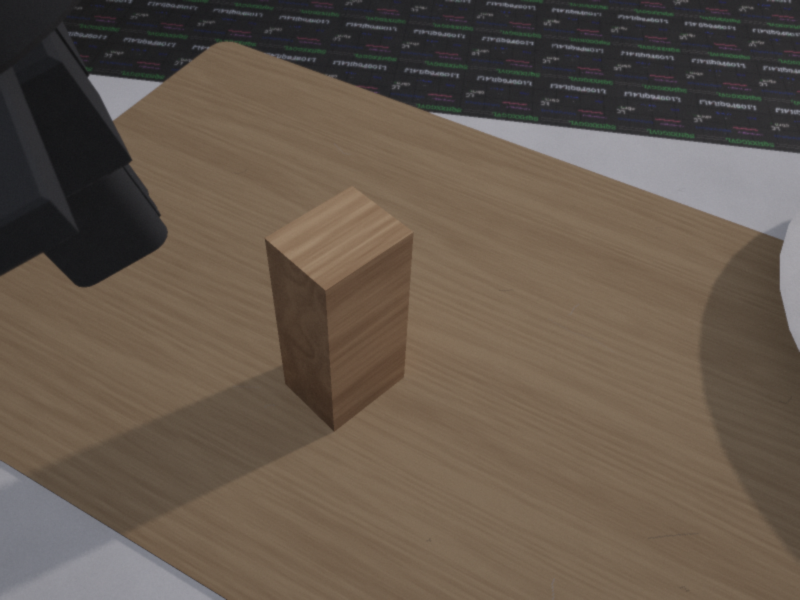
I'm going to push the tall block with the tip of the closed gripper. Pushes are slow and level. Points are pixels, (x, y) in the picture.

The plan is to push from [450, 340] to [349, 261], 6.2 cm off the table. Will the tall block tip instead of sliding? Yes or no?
Yes

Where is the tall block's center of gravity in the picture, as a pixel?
[342, 315]
